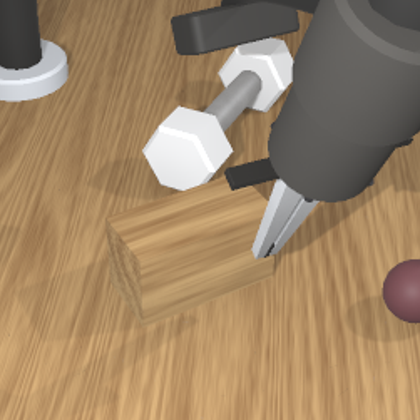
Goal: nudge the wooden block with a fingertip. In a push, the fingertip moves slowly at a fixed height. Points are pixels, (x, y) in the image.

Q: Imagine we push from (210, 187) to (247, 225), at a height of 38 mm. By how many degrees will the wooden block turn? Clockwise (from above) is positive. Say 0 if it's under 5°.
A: 38
